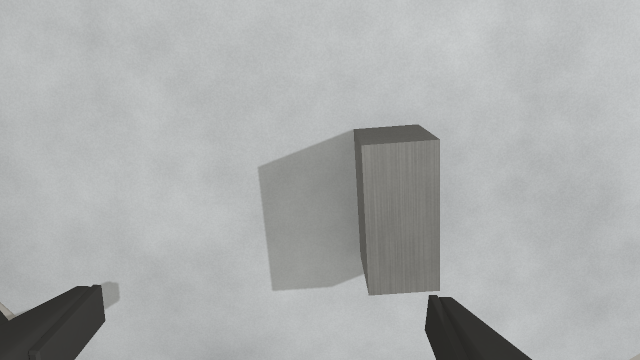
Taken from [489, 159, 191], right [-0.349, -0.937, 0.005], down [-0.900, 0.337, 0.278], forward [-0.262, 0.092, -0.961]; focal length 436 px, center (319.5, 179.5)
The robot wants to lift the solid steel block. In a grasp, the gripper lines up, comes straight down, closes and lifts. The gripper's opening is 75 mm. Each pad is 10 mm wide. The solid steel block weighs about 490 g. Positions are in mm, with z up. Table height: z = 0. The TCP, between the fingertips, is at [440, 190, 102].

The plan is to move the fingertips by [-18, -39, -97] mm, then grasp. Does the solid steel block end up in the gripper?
Yes
